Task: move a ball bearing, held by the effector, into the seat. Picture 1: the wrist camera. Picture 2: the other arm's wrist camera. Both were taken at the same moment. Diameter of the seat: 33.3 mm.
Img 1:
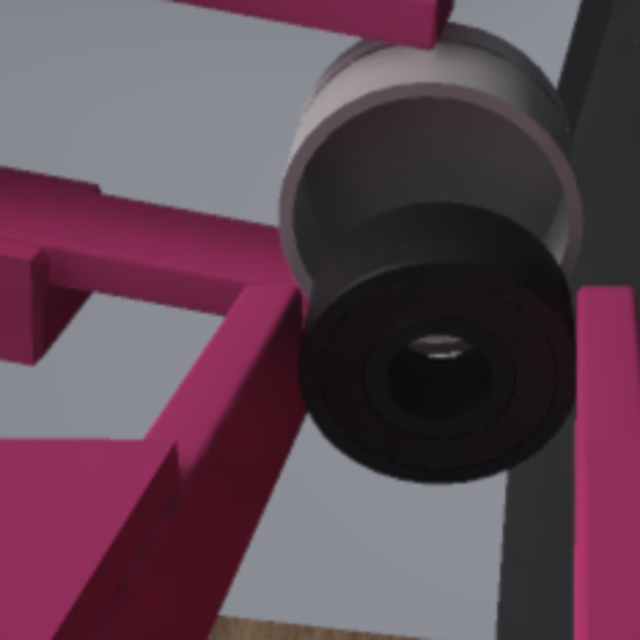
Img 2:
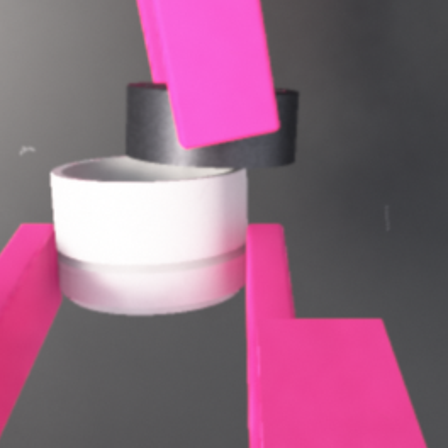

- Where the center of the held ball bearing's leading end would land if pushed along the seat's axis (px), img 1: (441, 310)
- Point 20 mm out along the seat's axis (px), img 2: (144, 60)
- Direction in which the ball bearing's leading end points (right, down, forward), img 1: [-0.06, -0.54, 0.84]
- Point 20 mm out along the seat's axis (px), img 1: (426, 307)
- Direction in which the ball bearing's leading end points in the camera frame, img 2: [-0.04, 0.97, 0.22]
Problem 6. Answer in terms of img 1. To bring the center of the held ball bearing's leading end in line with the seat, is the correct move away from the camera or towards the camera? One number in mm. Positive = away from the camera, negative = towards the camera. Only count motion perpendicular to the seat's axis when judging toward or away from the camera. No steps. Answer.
-11.8
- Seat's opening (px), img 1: (431, 225)
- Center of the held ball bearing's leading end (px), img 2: (210, 156)
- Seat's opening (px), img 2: (149, 167)
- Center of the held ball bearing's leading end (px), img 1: (441, 316)
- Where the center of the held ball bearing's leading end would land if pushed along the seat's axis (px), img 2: (210, 164)
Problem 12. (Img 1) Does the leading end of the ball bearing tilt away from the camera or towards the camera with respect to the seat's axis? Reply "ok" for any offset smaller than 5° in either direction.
ok
